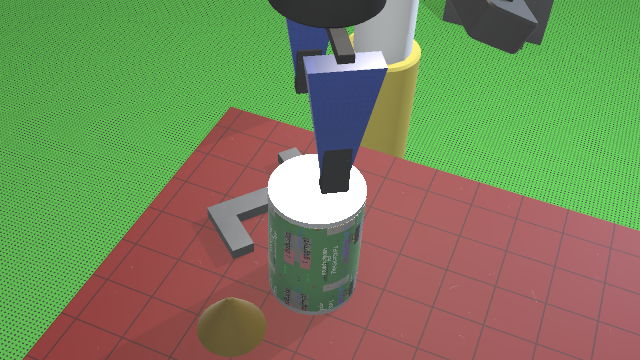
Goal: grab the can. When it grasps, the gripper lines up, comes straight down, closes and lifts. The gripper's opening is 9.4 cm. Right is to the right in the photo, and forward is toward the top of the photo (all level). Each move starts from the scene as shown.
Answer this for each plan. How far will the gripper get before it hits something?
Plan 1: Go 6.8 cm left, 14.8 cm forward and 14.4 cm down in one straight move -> About 7.9 cm
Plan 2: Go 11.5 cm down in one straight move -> All the way
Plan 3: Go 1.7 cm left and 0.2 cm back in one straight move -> All the way
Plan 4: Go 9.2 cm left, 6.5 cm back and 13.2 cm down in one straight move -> All the way
